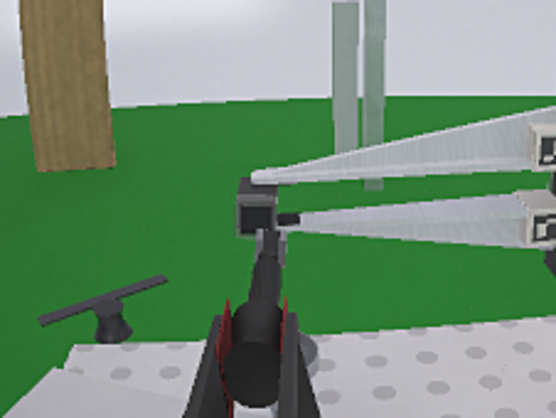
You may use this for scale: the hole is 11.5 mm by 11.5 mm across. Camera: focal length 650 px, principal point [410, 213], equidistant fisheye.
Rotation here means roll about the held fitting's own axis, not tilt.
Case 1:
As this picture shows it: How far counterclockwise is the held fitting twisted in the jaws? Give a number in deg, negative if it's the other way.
-7
